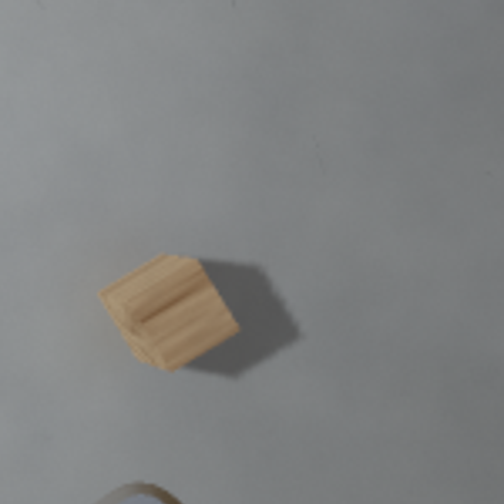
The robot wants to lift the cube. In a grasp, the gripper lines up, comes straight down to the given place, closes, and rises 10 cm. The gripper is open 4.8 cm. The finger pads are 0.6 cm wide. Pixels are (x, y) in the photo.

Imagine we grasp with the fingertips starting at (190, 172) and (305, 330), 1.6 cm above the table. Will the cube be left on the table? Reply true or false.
true
